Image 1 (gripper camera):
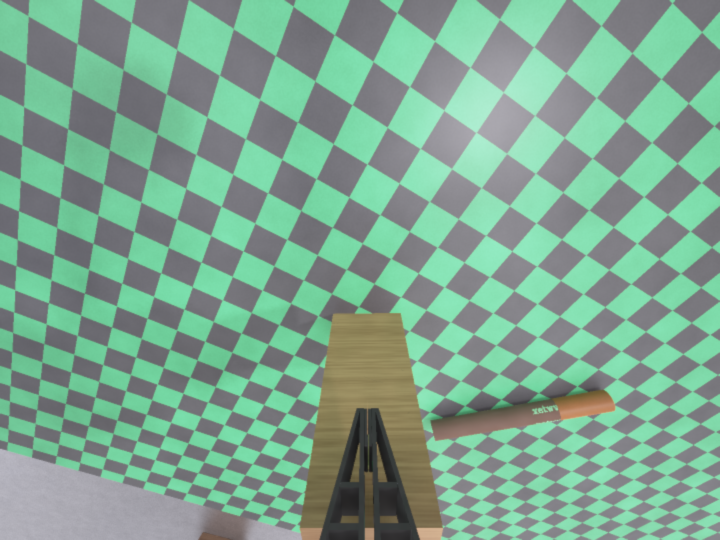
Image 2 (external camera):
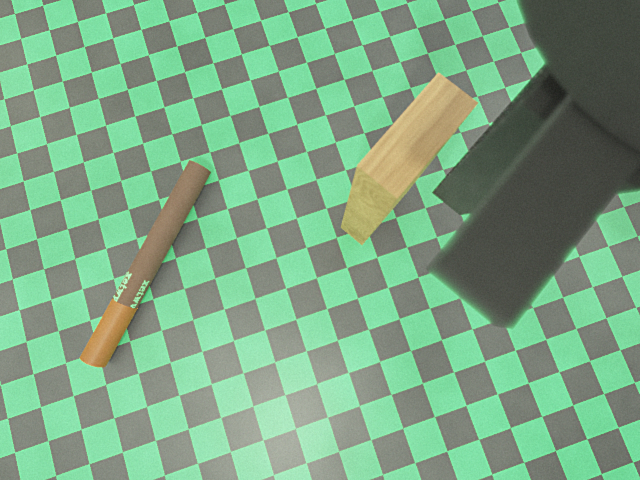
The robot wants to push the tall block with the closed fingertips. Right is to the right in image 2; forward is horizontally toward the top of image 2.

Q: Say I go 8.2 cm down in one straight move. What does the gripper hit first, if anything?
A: Nothing
